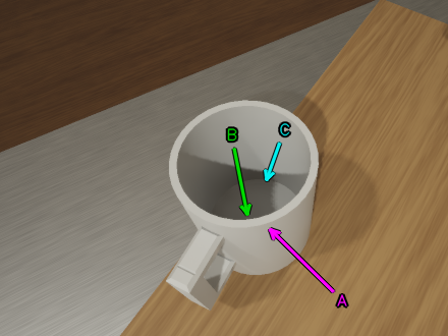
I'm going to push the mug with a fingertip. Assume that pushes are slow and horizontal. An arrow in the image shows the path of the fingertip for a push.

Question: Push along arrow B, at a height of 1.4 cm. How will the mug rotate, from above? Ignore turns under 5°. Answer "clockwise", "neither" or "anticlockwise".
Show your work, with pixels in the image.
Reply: The push goes from [234, 149] to [247, 213].
In the image, it goes mostly down.
The center of mass is at [247, 209]. Projected to the push's height, it's at [251, 223].
The push's line passes through the center of mass.
Pushing down, through the center of mass, slides it with almost no turn.
Answer: neither
